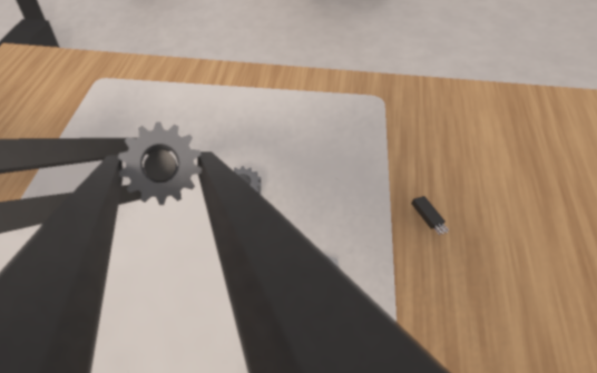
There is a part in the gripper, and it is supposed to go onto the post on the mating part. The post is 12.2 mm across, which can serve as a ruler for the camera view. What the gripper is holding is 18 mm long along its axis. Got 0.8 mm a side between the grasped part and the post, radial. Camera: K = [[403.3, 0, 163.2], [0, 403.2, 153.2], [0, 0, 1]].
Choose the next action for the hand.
It's lined up and straight, so guide it straight on.
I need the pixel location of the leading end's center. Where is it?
[160, 165]
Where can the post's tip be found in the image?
[160, 165]
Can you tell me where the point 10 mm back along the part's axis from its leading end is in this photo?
[159, 164]
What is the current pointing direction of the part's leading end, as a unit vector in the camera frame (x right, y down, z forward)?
[-0.01, 0.06, 1.00]
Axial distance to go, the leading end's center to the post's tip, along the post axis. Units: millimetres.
Hard to tell when looking along the axis: probably 0 to 2 mm. A look from the side would settle it.
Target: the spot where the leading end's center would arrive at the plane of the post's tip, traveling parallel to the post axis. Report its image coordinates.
[160, 165]
